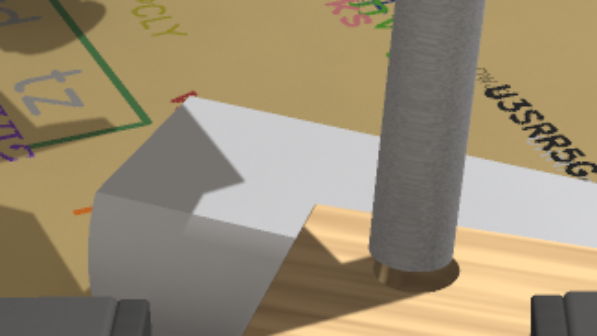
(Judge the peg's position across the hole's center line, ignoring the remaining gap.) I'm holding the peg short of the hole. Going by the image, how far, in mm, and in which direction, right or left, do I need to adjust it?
1 mm, right
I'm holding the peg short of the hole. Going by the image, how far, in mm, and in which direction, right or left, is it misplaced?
1 mm, left
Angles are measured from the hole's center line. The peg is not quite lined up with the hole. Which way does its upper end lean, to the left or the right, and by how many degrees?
To the right, 4°
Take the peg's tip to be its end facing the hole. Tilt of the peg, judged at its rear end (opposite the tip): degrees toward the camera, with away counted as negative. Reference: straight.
-5°
